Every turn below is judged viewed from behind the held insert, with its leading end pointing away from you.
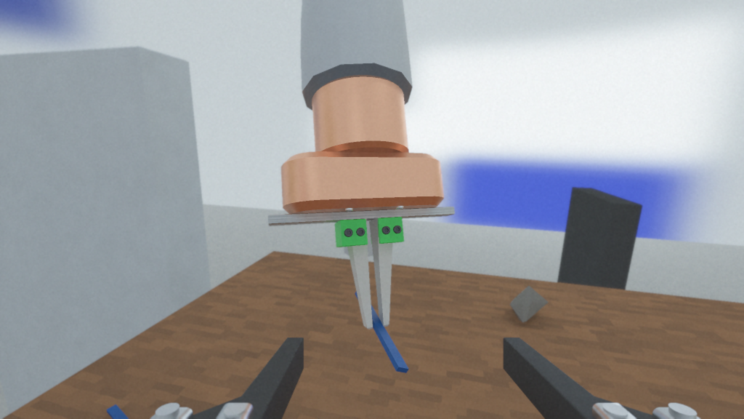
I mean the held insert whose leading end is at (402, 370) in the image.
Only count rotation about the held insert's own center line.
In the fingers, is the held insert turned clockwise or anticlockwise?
anticlockwise
